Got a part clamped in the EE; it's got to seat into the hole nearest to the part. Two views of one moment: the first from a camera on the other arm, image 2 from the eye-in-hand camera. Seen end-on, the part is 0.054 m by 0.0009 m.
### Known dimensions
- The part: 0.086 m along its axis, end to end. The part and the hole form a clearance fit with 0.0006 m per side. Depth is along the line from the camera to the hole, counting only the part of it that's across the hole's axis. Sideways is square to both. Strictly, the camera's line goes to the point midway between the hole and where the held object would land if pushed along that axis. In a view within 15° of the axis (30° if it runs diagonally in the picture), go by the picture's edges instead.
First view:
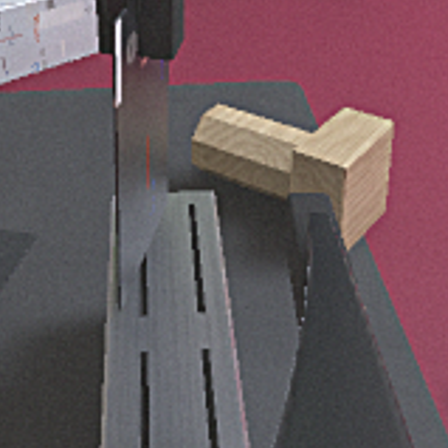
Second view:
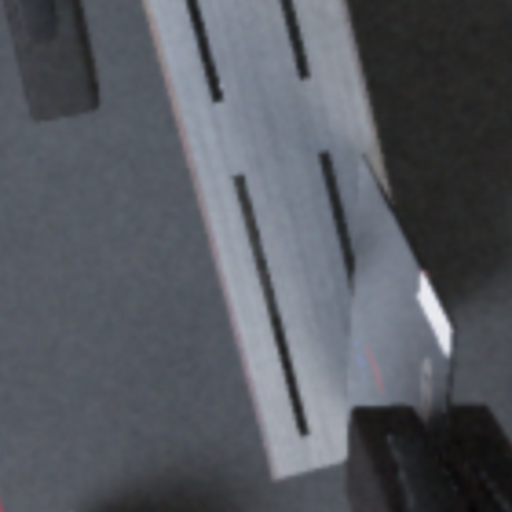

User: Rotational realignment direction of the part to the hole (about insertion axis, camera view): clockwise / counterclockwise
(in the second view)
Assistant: counterclockwise
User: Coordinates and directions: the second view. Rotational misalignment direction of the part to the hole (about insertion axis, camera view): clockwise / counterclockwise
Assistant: clockwise
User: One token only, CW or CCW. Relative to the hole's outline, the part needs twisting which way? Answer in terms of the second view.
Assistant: CCW
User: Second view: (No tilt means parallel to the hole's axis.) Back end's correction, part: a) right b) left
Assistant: a
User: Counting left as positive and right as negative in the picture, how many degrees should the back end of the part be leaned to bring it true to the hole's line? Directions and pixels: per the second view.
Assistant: -2°
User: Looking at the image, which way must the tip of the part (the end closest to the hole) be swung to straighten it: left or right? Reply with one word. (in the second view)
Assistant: left
